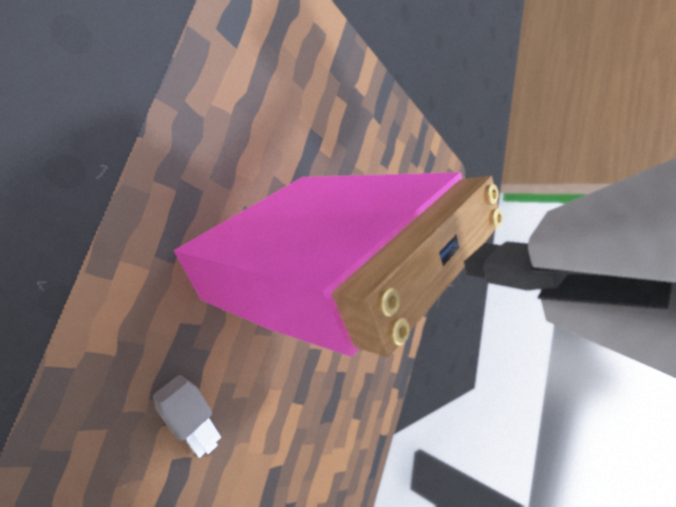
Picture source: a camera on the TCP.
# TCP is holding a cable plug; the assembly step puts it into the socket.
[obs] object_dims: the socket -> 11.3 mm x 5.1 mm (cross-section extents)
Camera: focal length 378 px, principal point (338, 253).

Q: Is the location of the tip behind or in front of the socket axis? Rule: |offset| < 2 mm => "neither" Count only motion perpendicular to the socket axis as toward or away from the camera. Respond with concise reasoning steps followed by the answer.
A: Tip at (474, 258), socket at (449, 250)
Gap along the axis ≈ 7.4 mm
Pushed straight in, it lands at (452, 257)
Its miss has a component of 2.6 px away from the viewer
Scale that way ≈ 1.68 px/mm
Offset = 2.6 / 1.68 = 1.5 mm
Final answer: neither
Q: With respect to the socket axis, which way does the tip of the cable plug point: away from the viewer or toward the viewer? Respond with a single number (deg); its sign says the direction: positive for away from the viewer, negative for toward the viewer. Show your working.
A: Tip at (474, 258)
10 mm back along its center line: (507, 263)
If it were straight, that would be at (509, 260)
The difference has a component of 1.7 px toward the viewer
At about 1.49 px/mm, that's 1.7 / 1.49 = 1.1 mm
Its rear end leans asin(1.1 / 10) = 6° that way, so its tip points away from the viewer
Final answer: 6
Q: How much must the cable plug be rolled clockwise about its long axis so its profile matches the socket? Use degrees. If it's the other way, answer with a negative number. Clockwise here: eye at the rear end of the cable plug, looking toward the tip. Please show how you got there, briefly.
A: Across its tip, its midline runs from (473, 251) to (476, 265)
Matched to the socket, that would run from (473, 251) to (476, 265)
So it's rolled about 0°
Final answer: 0
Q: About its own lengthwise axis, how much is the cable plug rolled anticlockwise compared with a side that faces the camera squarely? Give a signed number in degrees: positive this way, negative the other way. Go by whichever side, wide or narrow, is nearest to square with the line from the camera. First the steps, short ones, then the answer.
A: Across its tip, its midline runs from (473, 251) to (476, 265)
Square to the camera, that would run from (476, 250) to (473, 266)
So it's rolled about 36° anticlockwise
Final answer: 36
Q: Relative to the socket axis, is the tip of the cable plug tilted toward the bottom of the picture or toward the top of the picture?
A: Up
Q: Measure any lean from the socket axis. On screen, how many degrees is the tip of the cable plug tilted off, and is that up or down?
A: 4°, up
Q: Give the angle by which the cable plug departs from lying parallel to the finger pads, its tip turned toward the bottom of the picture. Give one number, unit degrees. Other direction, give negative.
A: -3
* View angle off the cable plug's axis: 57°
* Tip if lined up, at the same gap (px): (472, 251)
